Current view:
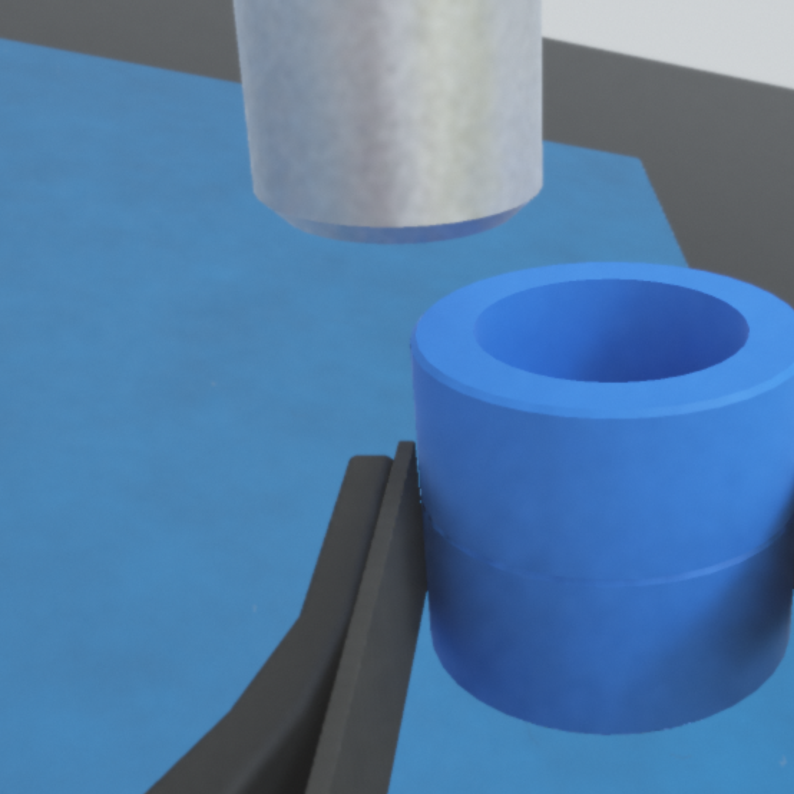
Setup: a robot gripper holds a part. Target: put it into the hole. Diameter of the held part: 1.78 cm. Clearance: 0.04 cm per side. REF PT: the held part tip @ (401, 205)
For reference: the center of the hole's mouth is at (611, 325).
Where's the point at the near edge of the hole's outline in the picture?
(623, 382)
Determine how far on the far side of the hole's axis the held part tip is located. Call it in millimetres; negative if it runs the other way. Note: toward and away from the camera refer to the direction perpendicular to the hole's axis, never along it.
-0.4
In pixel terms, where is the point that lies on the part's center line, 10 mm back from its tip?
(392, 44)
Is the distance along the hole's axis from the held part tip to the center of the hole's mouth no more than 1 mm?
No
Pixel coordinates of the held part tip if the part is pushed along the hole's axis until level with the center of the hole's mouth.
(410, 333)
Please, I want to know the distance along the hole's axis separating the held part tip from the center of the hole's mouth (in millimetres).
8.7 mm
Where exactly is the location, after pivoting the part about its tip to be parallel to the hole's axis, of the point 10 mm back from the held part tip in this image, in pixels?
(390, 43)
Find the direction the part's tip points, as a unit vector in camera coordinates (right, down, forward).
[-0.02, 0.89, 0.45]
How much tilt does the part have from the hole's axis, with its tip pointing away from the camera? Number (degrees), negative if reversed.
1
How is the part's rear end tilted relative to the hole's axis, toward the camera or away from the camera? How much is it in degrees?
Toward, 1°
